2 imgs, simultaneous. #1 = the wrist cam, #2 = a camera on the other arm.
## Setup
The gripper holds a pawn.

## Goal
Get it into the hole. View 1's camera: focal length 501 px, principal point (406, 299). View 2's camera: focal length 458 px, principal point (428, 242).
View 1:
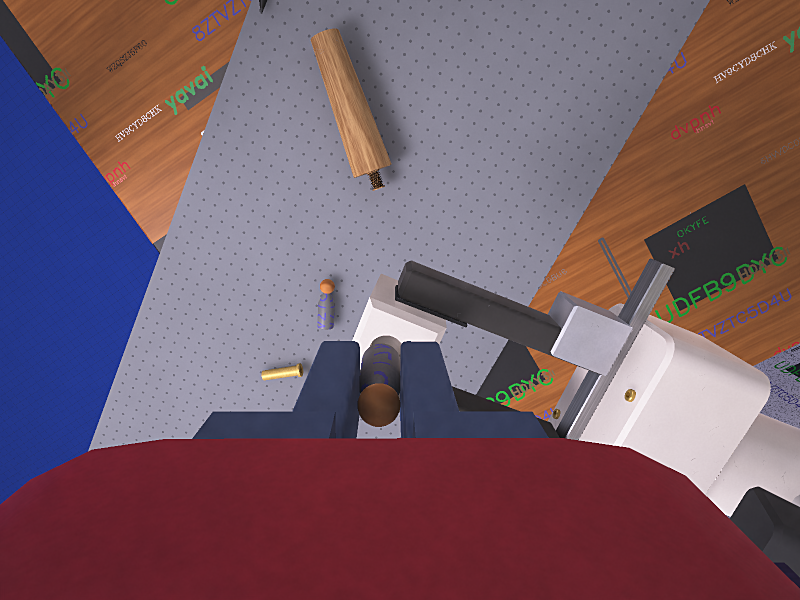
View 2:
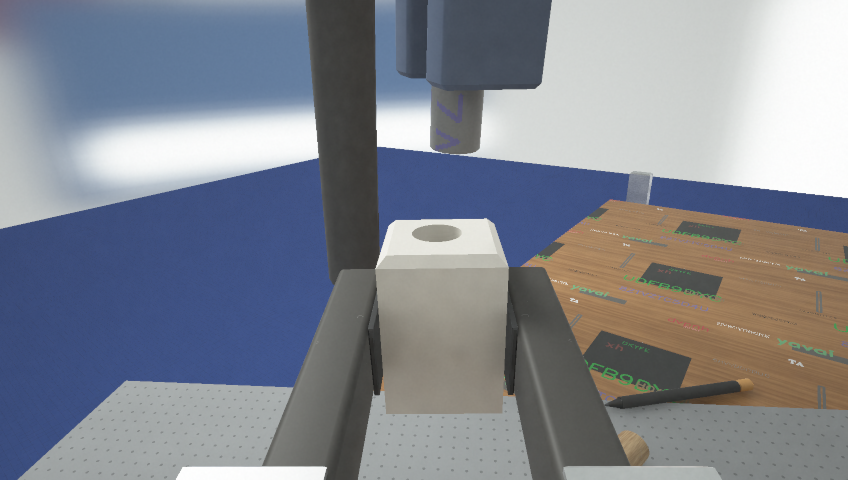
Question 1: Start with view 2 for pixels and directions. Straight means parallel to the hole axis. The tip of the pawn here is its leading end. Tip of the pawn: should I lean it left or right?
Right.
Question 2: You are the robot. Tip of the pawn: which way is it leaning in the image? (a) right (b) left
b
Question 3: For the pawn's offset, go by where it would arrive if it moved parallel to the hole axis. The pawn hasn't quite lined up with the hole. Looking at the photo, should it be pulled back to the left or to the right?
It should be pulled back to the left.
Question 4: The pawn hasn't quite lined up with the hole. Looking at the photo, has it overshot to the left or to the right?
It has overshot to the right.
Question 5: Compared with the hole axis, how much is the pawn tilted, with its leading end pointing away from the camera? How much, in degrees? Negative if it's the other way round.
4
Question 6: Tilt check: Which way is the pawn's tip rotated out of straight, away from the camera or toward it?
The tip is rotated 4° away from the camera.
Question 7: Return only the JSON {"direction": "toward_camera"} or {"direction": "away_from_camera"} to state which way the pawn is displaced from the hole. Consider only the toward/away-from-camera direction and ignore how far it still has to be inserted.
{"direction": "away_from_camera"}
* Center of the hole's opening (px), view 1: (386, 352)
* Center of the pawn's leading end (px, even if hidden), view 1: (381, 361)
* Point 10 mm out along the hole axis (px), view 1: (384, 362)
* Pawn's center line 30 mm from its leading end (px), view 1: (379, 400)
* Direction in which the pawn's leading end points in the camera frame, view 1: [-0.03, -0.23, 0.97]
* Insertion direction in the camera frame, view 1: [0.05, -0.25, 0.97]
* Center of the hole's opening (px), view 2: (436, 232)
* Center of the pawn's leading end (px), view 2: (454, 148)
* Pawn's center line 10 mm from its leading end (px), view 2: (456, 107)
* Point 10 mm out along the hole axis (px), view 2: (436, 196)
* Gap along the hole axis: 21.9 mm
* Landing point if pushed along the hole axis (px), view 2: (455, 230)
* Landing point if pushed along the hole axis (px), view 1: (386, 339)
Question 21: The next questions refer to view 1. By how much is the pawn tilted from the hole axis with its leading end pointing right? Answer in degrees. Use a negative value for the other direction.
-4
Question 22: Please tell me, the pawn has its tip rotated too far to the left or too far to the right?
Too far to the left.
